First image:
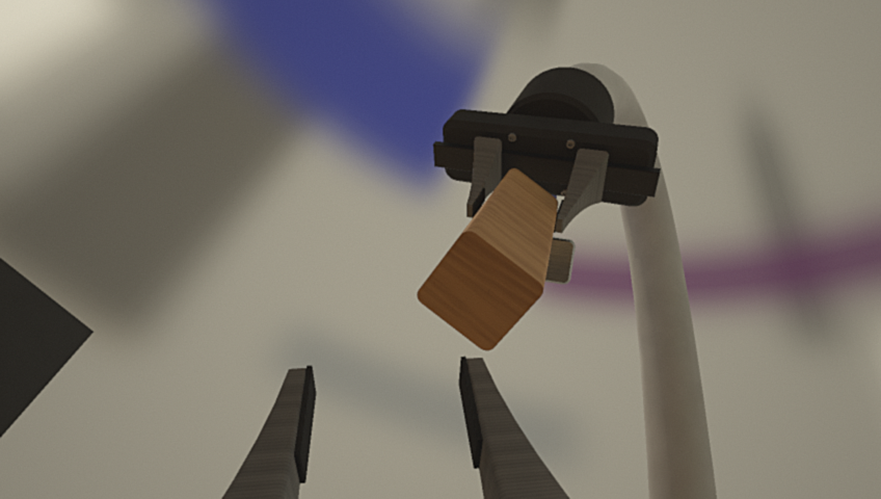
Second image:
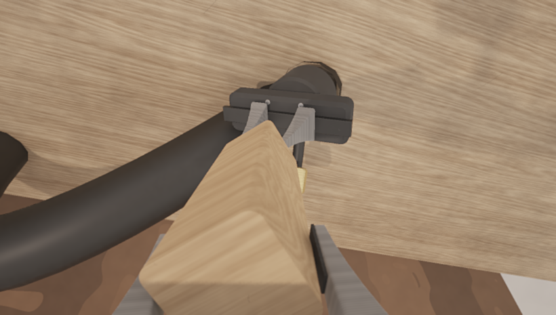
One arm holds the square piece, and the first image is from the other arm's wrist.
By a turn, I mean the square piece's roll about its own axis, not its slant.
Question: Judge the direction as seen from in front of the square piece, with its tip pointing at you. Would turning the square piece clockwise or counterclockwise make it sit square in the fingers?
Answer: counterclockwise

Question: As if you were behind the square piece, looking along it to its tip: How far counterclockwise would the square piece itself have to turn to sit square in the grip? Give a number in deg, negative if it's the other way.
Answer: -31
